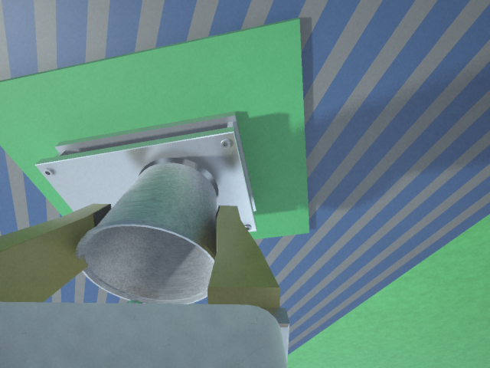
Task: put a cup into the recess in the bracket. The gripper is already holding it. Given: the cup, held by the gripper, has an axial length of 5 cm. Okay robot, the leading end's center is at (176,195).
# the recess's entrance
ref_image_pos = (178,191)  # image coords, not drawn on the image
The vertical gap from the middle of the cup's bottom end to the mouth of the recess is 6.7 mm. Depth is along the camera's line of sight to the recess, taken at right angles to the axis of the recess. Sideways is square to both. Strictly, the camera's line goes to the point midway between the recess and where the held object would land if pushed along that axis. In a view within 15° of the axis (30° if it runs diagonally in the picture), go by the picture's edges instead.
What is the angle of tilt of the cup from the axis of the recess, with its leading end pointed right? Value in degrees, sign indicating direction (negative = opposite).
1.4
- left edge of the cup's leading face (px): (136,183)
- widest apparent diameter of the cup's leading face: 82 px
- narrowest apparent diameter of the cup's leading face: 58 px
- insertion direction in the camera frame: [0.00, -0.62, 0.78]
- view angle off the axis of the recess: 42.4°
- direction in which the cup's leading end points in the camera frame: [0.03, -0.63, 0.78]
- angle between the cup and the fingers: 27.1°
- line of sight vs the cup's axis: 44.1°
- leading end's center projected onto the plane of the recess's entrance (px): (179,188)
